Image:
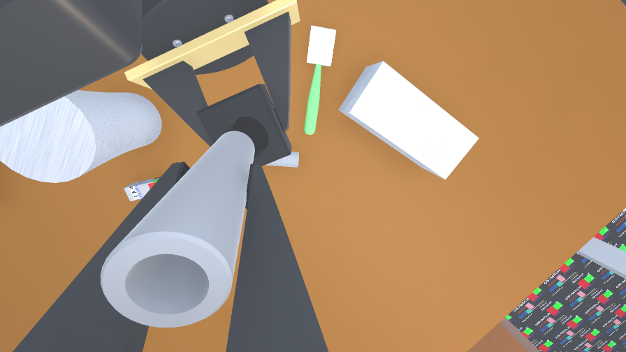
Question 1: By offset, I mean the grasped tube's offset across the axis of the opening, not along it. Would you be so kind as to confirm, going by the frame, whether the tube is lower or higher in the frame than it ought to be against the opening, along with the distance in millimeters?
Lower, 3.5 mm

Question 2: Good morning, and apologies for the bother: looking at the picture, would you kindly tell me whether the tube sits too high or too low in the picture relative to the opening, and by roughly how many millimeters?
Too low, by 3.5 mm

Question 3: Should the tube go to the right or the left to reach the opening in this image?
The right

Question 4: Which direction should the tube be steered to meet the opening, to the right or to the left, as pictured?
It should be steered to the right.

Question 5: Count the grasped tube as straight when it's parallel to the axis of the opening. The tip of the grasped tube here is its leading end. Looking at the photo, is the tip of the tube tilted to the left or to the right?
To the left.
